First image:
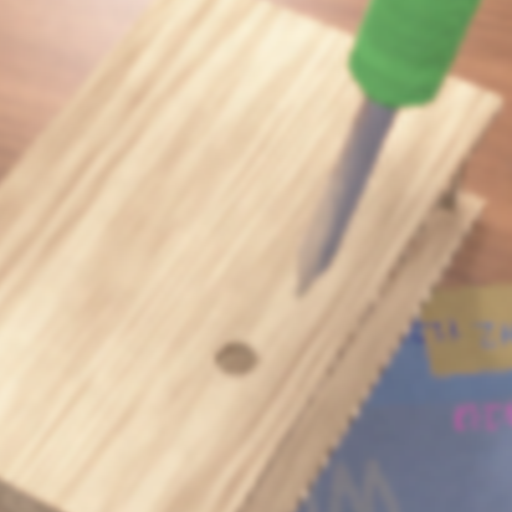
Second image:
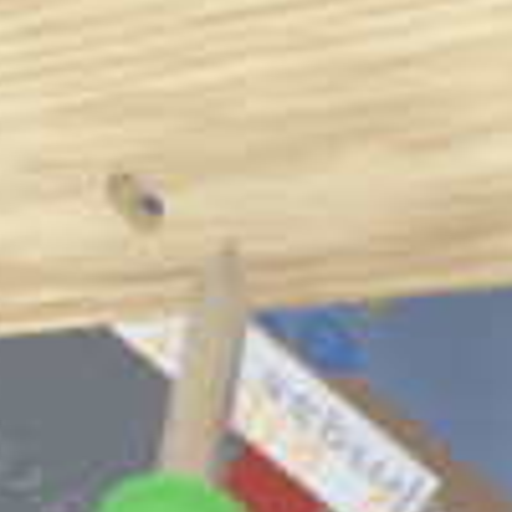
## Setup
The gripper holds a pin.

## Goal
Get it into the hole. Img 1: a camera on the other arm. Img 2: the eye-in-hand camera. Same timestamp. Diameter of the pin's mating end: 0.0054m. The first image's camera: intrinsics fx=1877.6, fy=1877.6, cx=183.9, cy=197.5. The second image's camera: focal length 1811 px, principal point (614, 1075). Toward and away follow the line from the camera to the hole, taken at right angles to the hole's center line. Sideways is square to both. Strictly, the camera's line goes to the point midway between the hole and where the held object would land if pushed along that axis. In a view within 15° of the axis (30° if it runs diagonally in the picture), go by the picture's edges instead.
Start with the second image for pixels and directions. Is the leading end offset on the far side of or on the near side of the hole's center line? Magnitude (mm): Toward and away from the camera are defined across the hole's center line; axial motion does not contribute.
near side, 9.1 mm
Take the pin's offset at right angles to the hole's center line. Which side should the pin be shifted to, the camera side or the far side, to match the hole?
The far side, 9.1 mm.
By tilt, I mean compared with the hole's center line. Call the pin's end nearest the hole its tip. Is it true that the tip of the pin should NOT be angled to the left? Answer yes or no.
yes
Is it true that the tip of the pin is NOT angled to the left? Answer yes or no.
no
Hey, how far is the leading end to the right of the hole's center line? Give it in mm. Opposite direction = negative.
8.3
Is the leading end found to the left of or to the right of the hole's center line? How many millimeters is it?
right, 8.3 mm
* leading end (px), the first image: (297, 298)
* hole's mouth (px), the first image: (236, 359)
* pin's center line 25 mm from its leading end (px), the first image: (355, 163)
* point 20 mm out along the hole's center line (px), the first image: (237, 276)
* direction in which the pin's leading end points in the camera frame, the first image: [-0.28, 0.77, 0.58]
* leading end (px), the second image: (232, 240)
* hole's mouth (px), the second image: (135, 202)
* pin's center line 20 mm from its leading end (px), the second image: (207, 381)
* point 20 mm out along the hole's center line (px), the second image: (22, 325)
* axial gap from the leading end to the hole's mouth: 2.9 mm
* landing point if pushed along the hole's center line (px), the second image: (247, 223)
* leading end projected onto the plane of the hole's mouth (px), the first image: (297, 309)
